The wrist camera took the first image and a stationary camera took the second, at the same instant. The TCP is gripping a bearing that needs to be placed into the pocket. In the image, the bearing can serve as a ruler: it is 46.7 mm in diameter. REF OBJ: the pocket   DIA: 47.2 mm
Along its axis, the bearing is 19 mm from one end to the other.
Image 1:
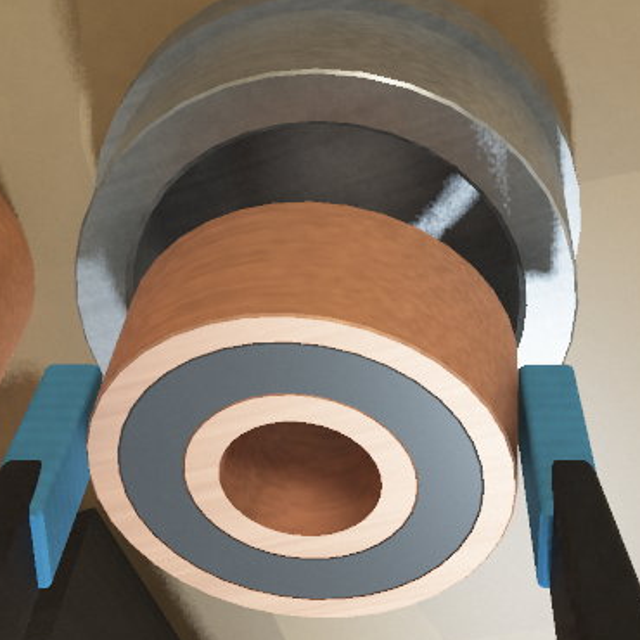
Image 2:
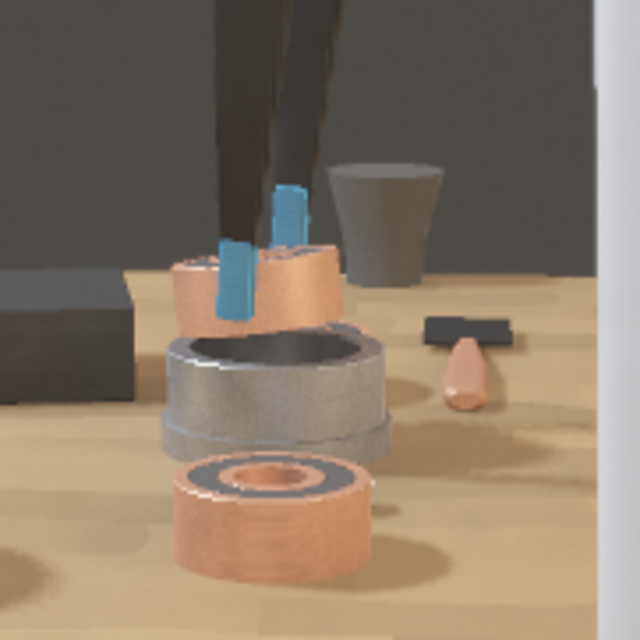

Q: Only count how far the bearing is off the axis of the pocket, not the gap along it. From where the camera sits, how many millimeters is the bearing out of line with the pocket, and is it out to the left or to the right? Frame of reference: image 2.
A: 4.1 mm, to the left
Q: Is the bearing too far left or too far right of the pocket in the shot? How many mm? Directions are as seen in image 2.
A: Left, 4.1 mm
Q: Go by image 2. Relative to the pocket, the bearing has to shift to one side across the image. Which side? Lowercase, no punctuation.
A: right
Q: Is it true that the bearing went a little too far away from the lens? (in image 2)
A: Yes
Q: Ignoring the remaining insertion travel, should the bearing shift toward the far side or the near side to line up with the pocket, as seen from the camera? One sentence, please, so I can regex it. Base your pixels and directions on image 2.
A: It should shift toward the near side.
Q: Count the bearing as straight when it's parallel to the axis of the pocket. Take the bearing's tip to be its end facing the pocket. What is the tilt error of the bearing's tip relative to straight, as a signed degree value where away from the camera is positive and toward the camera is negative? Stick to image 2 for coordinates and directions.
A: -5°
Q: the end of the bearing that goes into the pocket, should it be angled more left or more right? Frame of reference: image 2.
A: left
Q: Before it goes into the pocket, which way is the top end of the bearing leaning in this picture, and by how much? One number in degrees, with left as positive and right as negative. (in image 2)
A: 7°
